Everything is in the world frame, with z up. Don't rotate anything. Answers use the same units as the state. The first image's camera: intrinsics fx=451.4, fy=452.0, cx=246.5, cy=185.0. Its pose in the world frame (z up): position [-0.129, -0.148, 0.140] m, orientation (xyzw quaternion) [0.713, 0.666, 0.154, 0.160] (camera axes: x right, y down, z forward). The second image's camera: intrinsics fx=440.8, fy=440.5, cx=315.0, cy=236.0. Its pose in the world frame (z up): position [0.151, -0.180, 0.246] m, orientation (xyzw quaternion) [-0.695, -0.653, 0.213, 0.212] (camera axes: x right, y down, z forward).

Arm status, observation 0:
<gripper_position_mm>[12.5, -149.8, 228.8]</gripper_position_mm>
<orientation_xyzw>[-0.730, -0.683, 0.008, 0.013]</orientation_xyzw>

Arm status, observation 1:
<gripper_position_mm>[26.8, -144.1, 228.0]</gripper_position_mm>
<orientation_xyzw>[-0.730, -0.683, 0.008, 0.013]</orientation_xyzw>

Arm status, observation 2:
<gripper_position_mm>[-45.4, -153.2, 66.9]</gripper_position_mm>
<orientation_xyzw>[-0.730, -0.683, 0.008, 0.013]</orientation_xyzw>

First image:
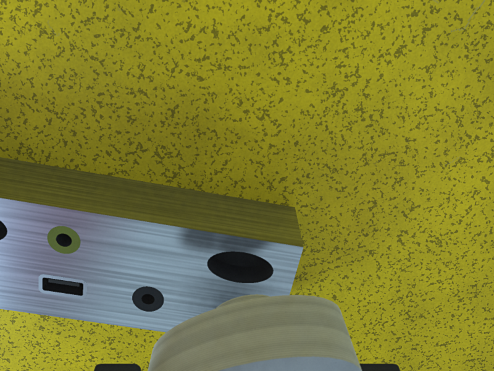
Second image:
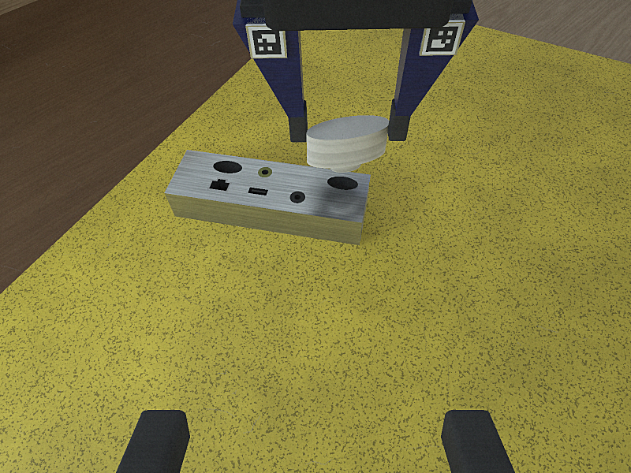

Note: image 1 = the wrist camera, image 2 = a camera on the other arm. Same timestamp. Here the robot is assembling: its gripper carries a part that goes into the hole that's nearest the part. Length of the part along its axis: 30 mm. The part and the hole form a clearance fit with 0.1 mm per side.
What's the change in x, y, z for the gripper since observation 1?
[-72.2, -9.1, -161.1]

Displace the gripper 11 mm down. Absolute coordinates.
[-45.4, -153.2, 55.9]

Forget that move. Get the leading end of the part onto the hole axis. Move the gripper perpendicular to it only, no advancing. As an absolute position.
[-47.5, -154.3, 66.9]
